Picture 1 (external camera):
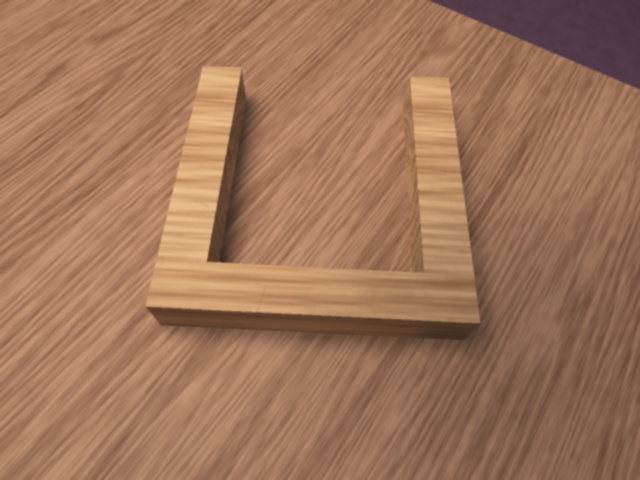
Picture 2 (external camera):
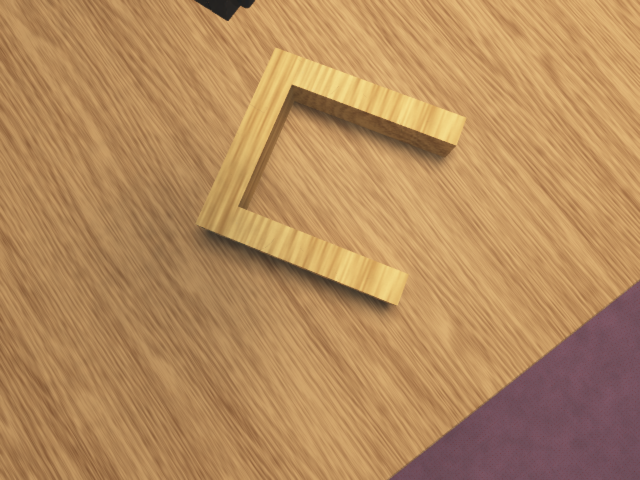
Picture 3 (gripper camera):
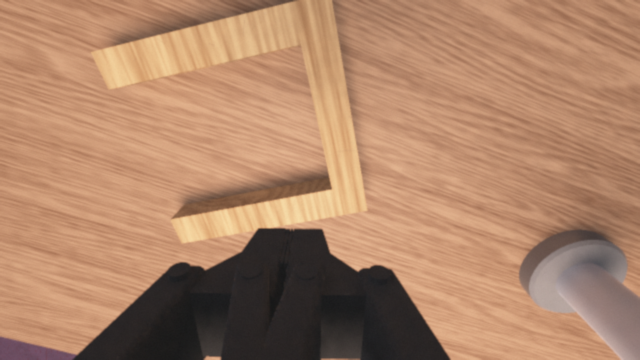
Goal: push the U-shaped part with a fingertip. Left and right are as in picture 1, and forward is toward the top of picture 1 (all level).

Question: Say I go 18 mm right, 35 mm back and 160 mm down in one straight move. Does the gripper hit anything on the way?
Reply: Yes
